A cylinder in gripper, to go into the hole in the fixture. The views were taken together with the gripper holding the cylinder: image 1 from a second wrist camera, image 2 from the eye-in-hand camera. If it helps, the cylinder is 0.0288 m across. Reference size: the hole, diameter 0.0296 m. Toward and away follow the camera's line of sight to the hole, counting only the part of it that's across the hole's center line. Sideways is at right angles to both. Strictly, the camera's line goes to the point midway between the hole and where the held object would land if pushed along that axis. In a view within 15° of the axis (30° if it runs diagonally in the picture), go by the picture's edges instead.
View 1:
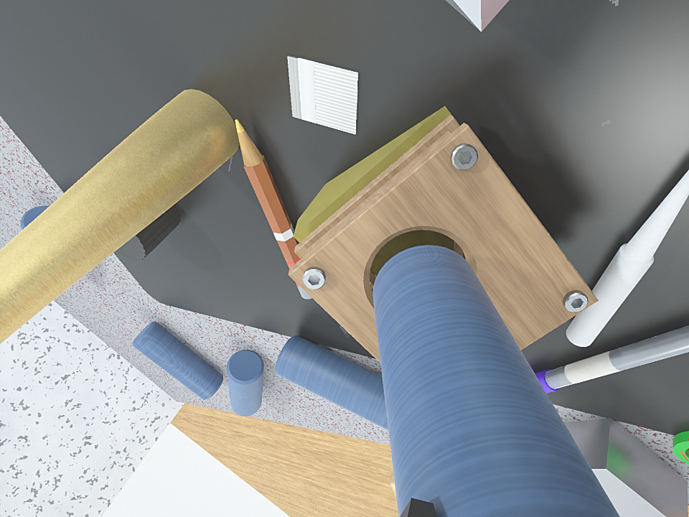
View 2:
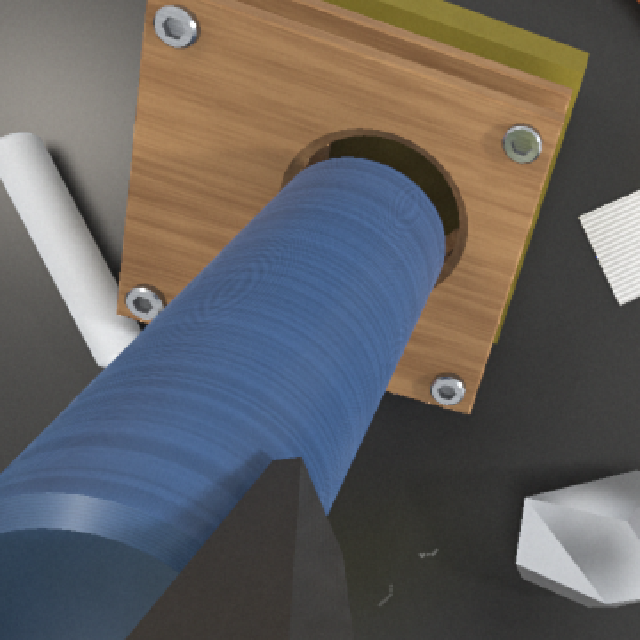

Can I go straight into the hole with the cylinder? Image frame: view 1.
Yes. It's lined up and straight, so push it straight in.
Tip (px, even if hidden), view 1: (423, 289)
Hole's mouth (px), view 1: (420, 279)
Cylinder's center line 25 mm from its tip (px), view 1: (440, 341)
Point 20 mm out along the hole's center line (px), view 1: (432, 315)
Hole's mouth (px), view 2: (374, 218)
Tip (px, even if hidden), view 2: (364, 233)
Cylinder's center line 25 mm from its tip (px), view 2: (316, 301)
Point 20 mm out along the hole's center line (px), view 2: (339, 268)
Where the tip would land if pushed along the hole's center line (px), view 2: (374, 218)
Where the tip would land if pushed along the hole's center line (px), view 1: (420, 279)

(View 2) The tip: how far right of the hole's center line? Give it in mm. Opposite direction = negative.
0.0
